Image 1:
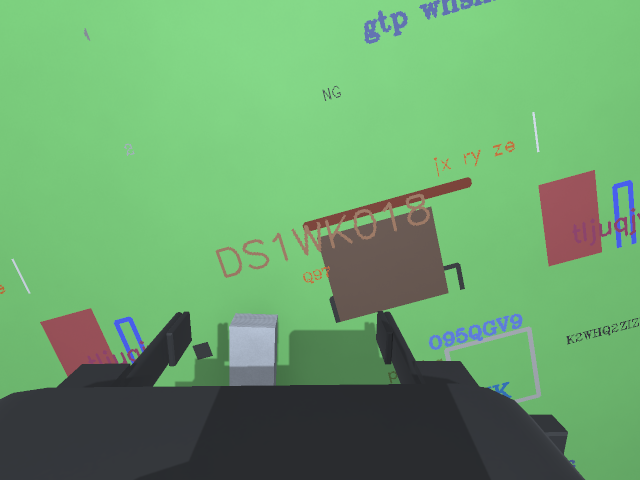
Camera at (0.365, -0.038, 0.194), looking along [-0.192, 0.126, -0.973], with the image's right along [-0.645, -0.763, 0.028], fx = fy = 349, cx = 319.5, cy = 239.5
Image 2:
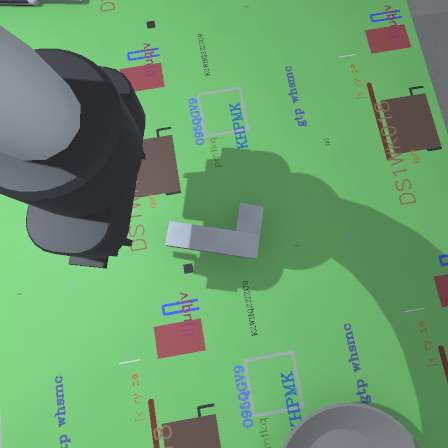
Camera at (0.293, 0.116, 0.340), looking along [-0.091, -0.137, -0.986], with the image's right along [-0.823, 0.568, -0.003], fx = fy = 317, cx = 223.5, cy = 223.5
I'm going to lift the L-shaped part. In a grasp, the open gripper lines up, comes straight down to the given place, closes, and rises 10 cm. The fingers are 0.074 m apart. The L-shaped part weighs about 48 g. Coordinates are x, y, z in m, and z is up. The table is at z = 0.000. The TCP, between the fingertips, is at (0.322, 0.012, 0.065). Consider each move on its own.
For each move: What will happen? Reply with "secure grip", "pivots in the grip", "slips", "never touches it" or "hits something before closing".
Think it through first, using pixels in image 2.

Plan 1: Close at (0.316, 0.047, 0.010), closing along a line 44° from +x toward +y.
Open fingertips: (162, 269) and (177, 200)
Their height above the table: 0.010 m
Way in: clear.
The fingers overlap it by 0.006 m from their tips.
Width at the pads: 0.024 m
Once gripped, the pads press on it head-on.
Weight: about 48 g
Center of mass: (221, 235), 0.053 m horizontally from the middle of where it's gripped
The pads can hold that.
Answer: secure grip

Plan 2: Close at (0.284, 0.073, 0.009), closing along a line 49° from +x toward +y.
Open fingertips: (204, 273) and (212, 203)
Their height above the table: 0.009 m
Way in: clear.
The fingers overlap it by 0.008 m from their tips.
Width at the pads: 0.025 m
Once gripped, the pads press on it head-on.
Weight: about 48 g
Center of mass: (221, 235), 0.015 m horizontally from the middle of where it's gripped
The pads can hold that.
Answer: secure grip
